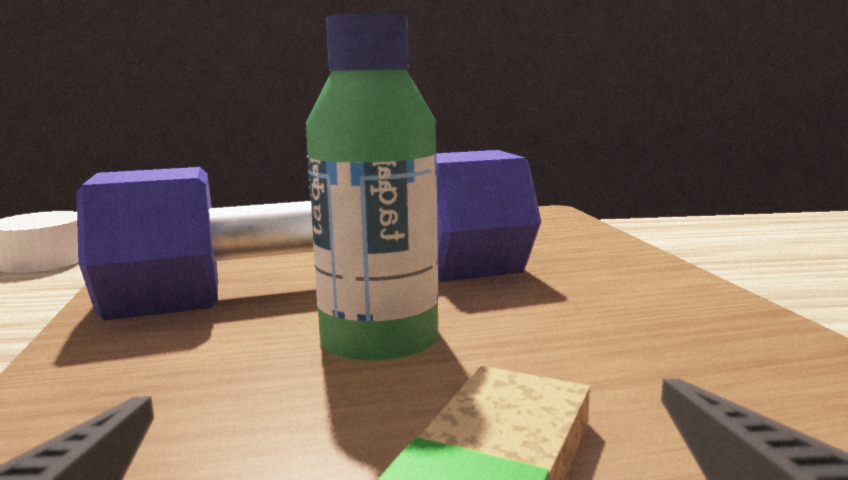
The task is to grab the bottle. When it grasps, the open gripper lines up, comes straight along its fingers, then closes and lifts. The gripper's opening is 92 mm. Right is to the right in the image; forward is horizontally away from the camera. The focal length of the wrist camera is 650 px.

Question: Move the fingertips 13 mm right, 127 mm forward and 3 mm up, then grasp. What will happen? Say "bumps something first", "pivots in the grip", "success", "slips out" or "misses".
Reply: bumps something first

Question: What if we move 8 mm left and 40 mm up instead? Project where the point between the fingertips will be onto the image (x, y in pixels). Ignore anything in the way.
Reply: [357, 180]

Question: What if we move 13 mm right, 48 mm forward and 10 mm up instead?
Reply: [466, 265]

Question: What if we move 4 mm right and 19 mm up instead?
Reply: [430, 298]

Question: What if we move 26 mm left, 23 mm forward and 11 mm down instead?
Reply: [295, 393]

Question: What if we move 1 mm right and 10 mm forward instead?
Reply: [413, 372]

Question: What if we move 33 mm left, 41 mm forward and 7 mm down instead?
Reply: [280, 342]

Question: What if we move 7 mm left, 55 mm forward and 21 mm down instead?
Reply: [390, 369]
